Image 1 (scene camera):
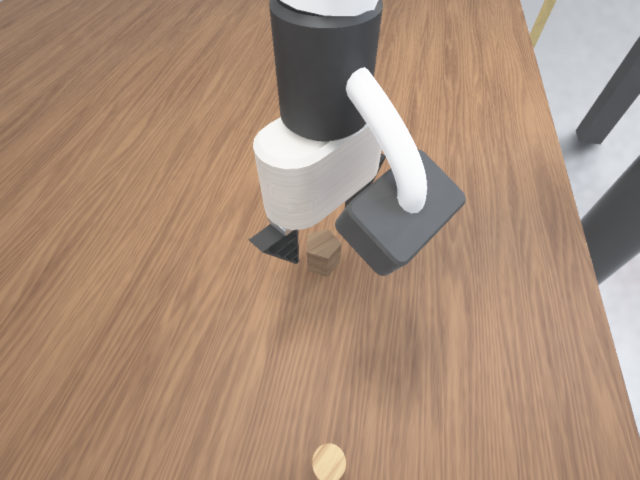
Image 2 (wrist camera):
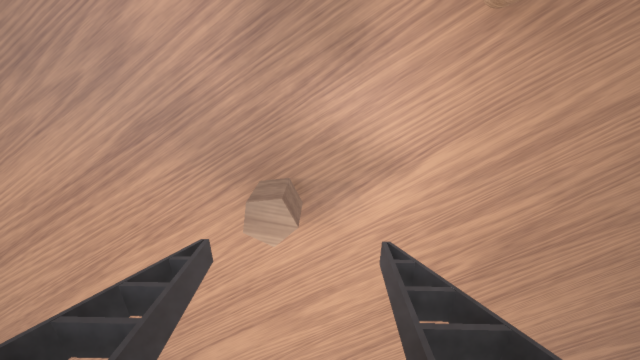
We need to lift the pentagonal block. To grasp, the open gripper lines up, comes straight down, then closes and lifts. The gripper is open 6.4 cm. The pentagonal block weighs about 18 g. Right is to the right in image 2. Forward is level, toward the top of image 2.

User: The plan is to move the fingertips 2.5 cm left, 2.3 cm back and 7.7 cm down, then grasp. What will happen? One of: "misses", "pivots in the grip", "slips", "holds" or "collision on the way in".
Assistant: holds

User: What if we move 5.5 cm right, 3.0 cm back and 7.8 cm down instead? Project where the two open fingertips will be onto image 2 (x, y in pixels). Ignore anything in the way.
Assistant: (340, 215) and (430, 217)

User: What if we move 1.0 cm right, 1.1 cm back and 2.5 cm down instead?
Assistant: (256, 235) and (387, 237)
